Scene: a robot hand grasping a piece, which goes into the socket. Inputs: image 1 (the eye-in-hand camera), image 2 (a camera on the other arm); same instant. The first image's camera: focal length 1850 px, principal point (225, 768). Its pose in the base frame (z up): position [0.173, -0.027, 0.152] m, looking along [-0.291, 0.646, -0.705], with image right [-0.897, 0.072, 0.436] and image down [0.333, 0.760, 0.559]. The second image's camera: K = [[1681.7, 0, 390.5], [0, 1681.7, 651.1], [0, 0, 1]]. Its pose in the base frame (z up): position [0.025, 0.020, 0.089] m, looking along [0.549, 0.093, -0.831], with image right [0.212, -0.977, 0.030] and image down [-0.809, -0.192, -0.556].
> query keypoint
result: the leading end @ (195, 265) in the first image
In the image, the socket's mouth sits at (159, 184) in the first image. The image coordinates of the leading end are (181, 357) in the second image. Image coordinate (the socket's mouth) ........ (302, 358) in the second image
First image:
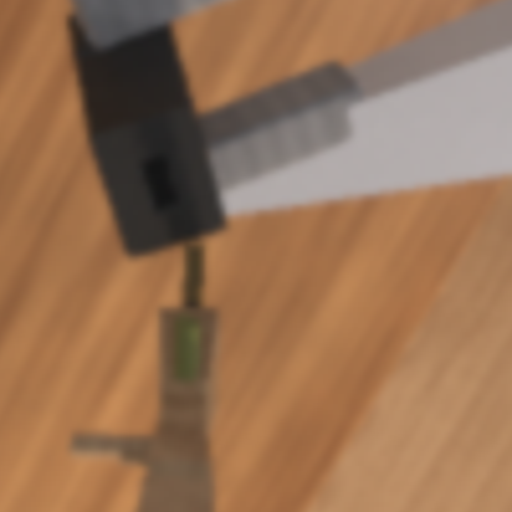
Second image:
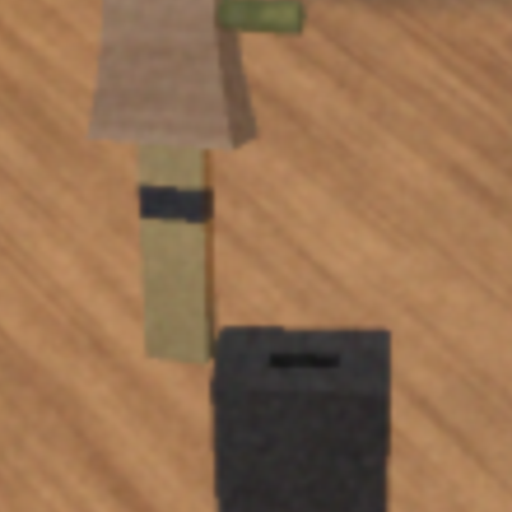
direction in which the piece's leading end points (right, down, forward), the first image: [0.03, -0.72, 0.69]
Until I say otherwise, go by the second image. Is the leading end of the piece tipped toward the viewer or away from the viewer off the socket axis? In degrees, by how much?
9° toward
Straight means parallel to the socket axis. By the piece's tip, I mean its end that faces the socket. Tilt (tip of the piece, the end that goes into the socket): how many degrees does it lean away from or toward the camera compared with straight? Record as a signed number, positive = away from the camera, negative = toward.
-9°
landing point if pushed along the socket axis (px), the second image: (181, 362)
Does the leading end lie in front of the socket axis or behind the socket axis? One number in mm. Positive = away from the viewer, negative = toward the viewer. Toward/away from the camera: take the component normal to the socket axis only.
-0.3
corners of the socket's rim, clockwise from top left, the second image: (269, 351), (337, 352), (336, 365), (267, 364)
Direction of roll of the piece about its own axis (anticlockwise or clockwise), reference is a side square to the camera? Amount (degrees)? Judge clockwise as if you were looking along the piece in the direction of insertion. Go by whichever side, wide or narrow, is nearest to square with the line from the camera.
Hard to tell from this view: probably between 40° clockwise and 6° clockwise. A closer look or another angle would help.
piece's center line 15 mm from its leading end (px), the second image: (174, 149)
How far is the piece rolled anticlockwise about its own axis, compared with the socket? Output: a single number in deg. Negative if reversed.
-16
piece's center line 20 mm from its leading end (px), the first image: (187, 385)
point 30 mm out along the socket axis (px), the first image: (199, 355)
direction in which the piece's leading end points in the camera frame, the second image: [-0.03, 0.88, 0.47]
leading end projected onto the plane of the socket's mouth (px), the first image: (195, 263)
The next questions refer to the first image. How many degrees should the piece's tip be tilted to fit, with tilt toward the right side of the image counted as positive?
-9°
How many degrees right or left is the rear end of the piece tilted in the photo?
9° left.
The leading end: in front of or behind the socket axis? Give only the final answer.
behind
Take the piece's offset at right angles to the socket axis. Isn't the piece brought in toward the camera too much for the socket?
No
